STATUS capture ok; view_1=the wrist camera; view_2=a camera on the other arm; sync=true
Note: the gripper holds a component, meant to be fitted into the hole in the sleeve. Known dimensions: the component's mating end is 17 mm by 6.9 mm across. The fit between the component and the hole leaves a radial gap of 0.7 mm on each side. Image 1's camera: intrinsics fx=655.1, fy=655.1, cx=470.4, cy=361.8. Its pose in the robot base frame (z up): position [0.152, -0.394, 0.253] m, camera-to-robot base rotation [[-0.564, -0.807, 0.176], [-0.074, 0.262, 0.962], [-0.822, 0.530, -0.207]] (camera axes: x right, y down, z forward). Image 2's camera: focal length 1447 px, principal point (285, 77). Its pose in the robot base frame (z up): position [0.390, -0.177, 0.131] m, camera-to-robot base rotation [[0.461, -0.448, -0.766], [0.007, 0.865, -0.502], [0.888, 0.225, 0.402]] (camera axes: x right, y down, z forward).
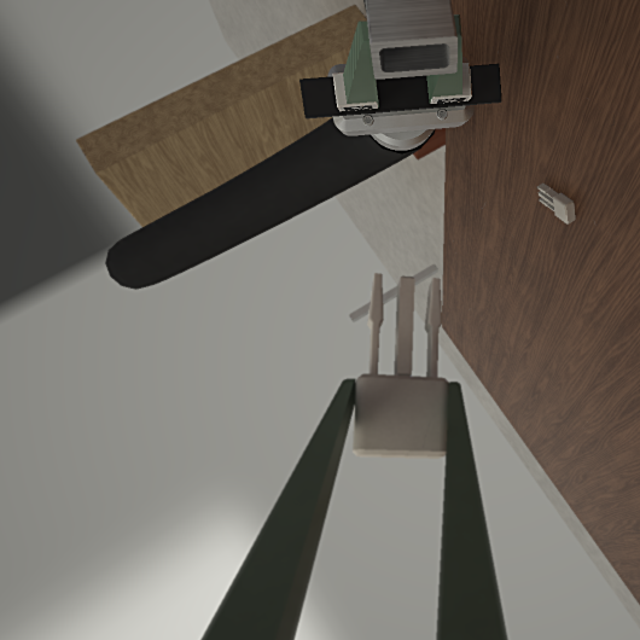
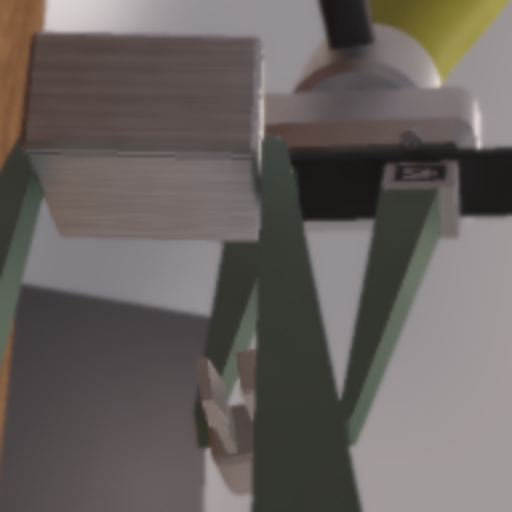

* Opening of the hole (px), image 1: (415, 58)
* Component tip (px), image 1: (406, 280)
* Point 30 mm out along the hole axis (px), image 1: (427, 152)
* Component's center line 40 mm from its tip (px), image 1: (400, 449)
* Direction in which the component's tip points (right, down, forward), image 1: [0.01, -0.98, 0.21]
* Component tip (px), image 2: (249, 370)
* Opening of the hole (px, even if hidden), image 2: (162, 186)
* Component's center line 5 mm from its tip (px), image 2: (254, 382)
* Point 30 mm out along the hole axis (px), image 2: (179, 266)
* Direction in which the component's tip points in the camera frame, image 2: [-0.13, -0.54, -0.83]
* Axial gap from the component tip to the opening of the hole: 61.4 mm
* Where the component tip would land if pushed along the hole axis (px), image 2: (239, 241)
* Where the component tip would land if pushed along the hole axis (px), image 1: (383, 79)
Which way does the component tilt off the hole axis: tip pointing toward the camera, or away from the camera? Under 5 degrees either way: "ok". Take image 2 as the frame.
Away
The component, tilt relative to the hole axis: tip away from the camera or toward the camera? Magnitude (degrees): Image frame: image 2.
Away, 10 degrees
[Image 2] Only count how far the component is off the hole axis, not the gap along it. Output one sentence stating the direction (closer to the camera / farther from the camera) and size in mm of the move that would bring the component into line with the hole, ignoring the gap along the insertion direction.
Move it 7.7 mm farther from the camera.
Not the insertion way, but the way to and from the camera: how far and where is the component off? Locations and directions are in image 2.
7.7 mm too close to the camera
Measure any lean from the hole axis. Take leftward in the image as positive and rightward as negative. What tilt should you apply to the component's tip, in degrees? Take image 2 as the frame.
-6°
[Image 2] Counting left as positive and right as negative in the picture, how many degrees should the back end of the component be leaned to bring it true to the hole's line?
6°
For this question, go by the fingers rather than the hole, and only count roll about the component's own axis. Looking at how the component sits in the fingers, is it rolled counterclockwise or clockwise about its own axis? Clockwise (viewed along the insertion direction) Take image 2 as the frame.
Clockwise
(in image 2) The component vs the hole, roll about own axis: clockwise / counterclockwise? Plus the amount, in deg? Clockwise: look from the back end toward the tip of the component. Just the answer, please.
Clockwise, 10 degrees
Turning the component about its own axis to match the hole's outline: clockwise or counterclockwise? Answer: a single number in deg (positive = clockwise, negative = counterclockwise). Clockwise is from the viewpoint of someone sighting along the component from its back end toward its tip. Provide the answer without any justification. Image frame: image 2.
-10
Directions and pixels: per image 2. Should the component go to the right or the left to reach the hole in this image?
The left
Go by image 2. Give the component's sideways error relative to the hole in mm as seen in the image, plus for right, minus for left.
+7.6 mm
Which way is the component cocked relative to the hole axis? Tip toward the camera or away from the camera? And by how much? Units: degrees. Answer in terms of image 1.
Toward, 8 degrees
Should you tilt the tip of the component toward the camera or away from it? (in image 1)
away
